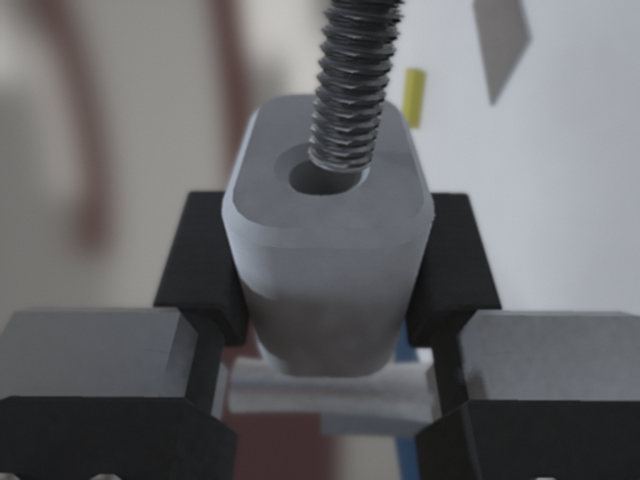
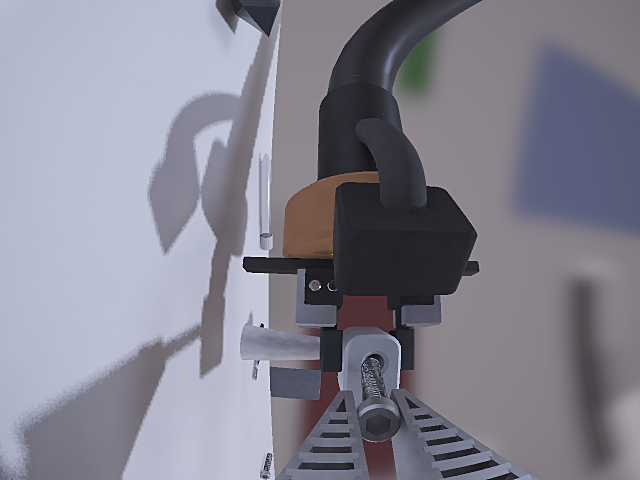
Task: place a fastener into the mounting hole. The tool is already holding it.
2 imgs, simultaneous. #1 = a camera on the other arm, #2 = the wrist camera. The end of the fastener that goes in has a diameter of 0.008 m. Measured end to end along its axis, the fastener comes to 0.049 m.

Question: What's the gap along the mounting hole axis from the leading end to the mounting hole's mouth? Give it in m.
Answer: 0.0007 m
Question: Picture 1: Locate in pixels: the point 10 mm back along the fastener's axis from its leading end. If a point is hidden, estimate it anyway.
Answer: (354, 72)
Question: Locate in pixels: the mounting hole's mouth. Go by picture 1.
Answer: (321, 165)
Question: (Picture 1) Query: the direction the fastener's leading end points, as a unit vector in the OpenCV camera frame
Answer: [-0.13, 0.76, 0.64]
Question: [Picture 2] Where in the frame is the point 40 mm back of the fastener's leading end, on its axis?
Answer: (376, 410)
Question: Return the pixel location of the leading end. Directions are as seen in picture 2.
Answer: (370, 366)
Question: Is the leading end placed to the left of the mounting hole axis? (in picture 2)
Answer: Yes
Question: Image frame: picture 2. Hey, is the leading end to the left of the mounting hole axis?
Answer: Yes
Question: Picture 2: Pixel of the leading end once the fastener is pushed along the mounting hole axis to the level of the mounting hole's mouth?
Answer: (370, 365)
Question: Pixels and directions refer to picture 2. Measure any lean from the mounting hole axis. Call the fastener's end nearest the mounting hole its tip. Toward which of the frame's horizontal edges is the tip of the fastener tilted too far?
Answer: Toward the top edge
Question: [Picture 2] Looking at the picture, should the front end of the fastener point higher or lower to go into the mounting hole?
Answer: lower
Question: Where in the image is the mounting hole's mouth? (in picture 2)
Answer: (375, 364)
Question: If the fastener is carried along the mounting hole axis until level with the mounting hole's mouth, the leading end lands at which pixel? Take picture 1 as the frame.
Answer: (339, 163)
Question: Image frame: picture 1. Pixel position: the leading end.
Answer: (339, 158)
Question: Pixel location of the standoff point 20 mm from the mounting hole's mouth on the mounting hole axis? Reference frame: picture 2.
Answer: (386, 377)
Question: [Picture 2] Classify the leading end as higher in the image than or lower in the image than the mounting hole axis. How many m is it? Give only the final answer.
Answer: Lower, 0.0005 m
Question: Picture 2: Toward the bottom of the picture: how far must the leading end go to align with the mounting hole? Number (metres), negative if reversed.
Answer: -0.0005
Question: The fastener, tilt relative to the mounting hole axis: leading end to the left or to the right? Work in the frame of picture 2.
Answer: Right
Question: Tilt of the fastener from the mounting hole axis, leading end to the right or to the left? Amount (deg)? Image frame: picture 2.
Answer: Right, 7 degrees
